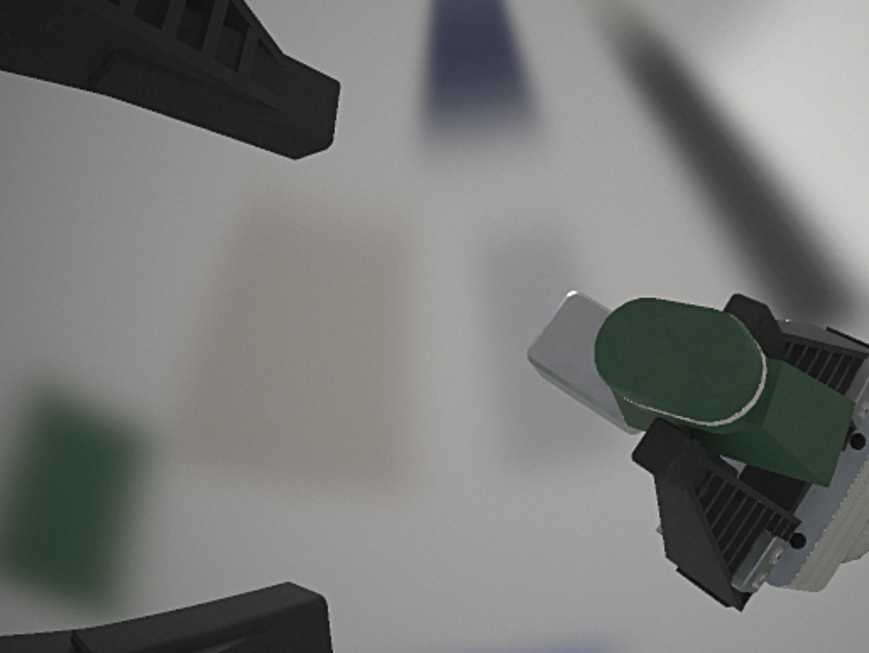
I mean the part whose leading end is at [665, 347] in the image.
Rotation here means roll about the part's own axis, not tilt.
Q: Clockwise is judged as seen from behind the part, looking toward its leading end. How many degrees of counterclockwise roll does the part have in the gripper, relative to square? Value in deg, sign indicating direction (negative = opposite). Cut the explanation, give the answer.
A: -13
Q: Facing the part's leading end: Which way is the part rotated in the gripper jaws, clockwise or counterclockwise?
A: Counterclockwise
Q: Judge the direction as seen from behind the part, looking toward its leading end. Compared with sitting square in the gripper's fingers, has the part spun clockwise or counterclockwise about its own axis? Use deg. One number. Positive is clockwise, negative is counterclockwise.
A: 13
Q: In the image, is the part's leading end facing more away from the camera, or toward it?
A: Toward
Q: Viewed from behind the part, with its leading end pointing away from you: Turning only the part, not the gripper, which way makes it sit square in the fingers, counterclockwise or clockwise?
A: Counterclockwise
